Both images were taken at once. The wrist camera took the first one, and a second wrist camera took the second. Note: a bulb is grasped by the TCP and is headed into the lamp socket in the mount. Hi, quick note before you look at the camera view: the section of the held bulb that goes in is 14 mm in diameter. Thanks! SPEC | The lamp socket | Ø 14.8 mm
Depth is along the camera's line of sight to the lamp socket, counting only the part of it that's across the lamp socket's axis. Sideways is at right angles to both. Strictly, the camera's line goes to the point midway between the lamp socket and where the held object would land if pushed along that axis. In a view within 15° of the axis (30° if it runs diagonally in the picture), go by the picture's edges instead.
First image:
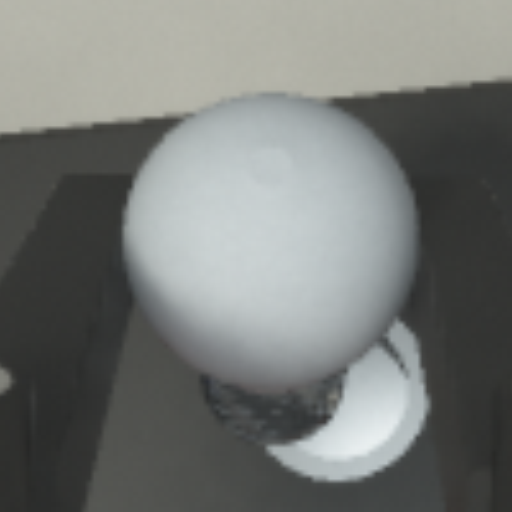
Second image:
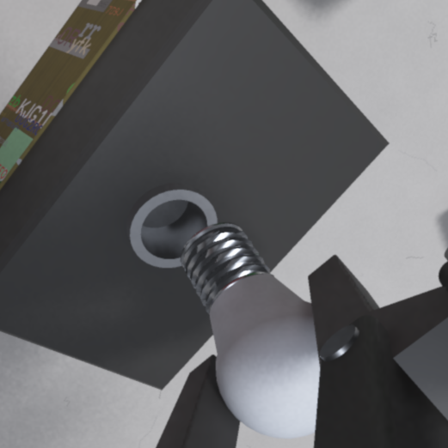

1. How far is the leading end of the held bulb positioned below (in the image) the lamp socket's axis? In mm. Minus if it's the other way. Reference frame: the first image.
0.6
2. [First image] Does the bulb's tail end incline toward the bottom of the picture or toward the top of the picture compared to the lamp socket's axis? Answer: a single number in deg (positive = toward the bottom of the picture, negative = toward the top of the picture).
-16
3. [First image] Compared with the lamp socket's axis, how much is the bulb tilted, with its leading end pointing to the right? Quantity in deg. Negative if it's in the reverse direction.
-5
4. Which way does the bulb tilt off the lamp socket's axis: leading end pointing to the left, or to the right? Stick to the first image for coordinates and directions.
Left
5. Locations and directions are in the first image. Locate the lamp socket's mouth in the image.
(337, 388)
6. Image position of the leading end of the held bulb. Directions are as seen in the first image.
(273, 380)
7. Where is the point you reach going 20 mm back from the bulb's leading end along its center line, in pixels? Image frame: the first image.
(271, 289)
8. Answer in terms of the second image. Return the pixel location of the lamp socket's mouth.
(174, 230)
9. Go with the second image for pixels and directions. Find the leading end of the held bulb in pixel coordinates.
(211, 246)
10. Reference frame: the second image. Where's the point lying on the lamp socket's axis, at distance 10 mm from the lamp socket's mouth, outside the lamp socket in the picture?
(188, 255)
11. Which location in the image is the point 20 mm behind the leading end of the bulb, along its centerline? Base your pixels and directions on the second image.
(260, 326)
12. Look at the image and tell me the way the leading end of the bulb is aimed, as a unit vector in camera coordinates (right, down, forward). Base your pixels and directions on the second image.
[-0.46, -0.73, 0.51]
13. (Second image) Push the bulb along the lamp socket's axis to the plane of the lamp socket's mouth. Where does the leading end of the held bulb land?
(189, 211)
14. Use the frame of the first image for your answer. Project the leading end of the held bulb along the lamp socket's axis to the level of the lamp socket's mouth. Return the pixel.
(286, 395)
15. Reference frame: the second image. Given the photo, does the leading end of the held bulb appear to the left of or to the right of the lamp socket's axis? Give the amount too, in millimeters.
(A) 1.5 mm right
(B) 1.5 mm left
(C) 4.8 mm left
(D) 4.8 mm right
D
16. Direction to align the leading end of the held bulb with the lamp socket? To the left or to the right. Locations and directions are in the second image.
Left
